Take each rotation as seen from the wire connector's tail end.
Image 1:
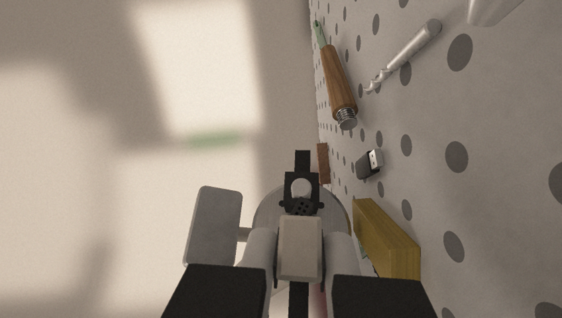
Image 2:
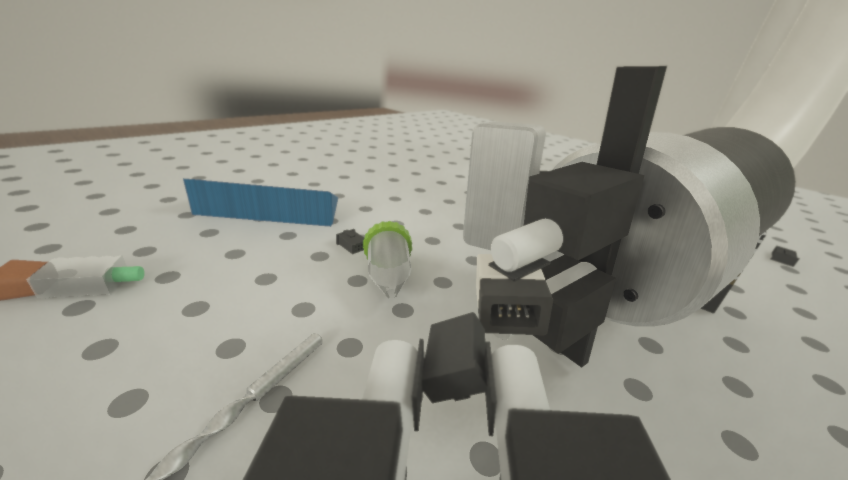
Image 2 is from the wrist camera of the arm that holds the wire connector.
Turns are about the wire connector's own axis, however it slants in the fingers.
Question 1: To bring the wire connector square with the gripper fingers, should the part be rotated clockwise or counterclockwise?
clockwise
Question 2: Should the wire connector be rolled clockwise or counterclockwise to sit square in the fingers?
clockwise
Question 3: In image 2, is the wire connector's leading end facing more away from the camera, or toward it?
away
